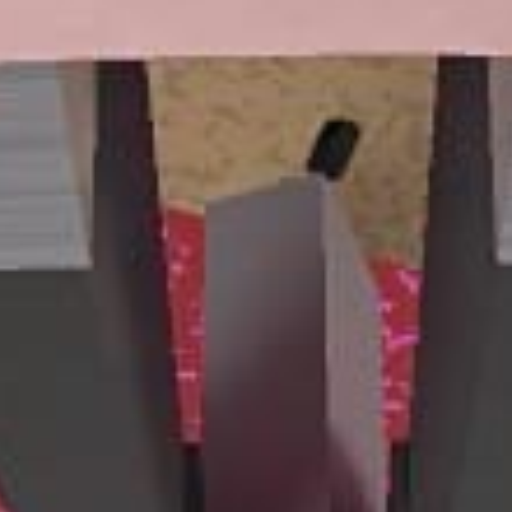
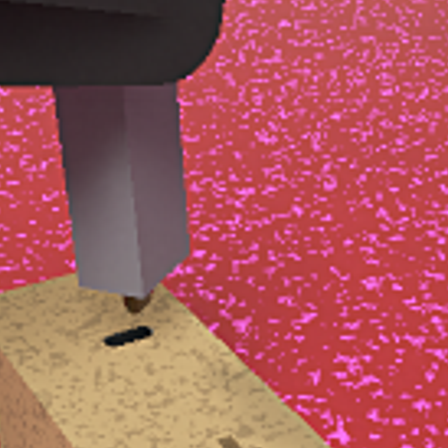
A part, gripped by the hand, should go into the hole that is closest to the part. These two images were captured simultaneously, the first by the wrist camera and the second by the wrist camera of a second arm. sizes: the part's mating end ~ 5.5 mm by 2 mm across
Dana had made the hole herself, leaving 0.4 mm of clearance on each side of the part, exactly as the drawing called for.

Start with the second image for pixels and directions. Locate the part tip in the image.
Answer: x=139, y=306
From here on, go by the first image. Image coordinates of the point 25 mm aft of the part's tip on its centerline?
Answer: x=295, y=464
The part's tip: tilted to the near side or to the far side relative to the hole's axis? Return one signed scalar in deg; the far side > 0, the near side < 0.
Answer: -0.6
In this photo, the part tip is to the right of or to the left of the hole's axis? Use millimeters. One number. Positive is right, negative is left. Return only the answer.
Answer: -2.7
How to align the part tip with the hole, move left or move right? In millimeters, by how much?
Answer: Right, 2.7 mm
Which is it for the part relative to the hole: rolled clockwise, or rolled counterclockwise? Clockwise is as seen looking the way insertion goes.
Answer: Counterclockwise
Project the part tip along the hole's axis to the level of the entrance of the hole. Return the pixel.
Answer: x=295, y=149
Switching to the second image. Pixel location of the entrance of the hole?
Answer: x=128, y=336
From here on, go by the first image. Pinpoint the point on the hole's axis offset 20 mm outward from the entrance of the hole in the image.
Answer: x=328, y=347
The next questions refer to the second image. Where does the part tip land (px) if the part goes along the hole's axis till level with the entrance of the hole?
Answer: x=143, y=344
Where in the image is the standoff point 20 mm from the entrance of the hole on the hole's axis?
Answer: x=114, y=188
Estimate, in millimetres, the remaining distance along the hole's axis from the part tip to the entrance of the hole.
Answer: 5.4 mm
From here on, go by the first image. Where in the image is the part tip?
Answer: x=293, y=198
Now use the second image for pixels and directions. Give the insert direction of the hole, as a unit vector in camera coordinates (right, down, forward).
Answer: [-0.01, 0.83, 0.56]
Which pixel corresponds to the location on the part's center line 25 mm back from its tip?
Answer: x=119, y=105
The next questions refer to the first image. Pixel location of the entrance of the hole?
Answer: x=332, y=150
